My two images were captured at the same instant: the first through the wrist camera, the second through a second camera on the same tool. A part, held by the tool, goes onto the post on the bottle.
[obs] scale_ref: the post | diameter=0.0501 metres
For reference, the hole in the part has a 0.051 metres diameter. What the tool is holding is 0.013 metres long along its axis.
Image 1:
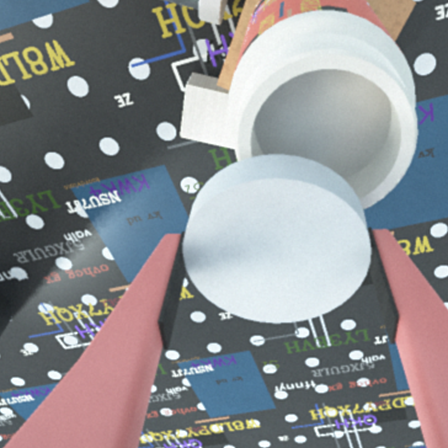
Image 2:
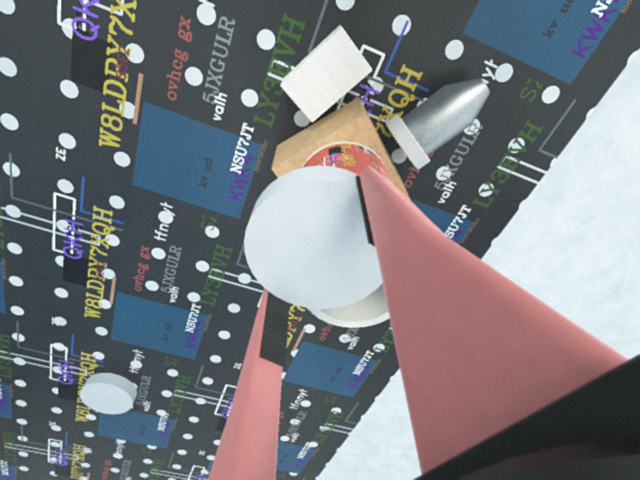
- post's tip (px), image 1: (325, 145)
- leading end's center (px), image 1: (277, 232)
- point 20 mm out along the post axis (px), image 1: (330, 181)
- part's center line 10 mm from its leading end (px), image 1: (276, 252)
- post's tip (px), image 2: (356, 286)
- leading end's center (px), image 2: (321, 232)
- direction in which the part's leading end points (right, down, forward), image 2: [0.02, -0.52, 0.85]
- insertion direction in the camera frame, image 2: [-0.01, -0.54, 0.84]
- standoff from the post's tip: 1.0 mm
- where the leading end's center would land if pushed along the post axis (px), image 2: (320, 231)
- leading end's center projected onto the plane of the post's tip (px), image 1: (277, 230)
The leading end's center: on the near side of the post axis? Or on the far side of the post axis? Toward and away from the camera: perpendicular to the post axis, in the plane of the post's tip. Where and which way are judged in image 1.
far side
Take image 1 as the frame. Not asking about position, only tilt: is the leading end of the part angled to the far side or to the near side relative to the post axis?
near side
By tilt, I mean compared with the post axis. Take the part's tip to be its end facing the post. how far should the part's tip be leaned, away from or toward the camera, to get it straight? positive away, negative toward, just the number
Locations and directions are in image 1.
+2°
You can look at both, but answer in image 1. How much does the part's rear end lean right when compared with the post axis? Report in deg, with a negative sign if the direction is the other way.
0
